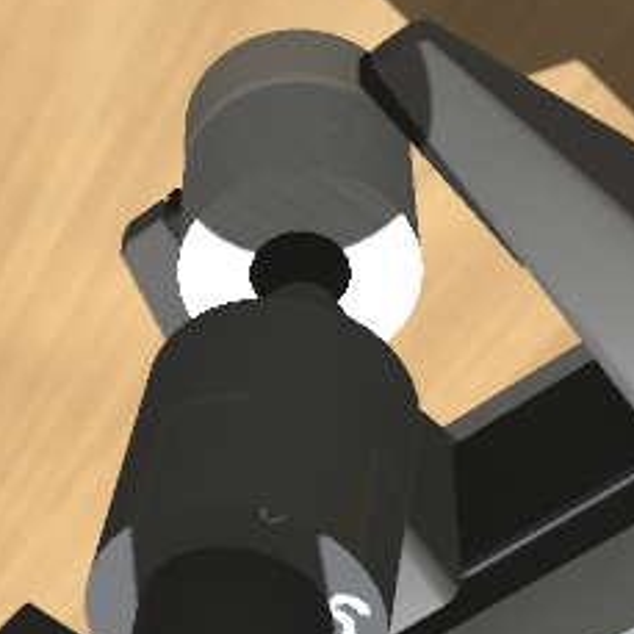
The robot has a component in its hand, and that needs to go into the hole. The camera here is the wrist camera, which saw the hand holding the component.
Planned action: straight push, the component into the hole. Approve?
Not yet. Tilt the component's rear end 8 degrees right, pivoting on its tip. Move the component 1 mm farther from the camera. Then guide it straight in.

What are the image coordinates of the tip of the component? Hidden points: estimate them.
(304, 313)

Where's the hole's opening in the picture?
(300, 274)

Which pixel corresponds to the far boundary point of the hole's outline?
(301, 315)

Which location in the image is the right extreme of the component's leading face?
(341, 315)

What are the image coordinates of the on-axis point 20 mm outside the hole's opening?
(303, 419)

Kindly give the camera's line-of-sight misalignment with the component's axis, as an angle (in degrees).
36 degrees

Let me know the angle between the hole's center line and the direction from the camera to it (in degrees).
34 degrees

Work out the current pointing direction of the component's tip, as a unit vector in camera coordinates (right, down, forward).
[0.15, -0.64, 0.75]

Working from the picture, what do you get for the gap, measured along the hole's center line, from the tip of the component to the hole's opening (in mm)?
7 mm

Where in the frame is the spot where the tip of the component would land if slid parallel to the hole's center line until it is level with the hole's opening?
(303, 266)
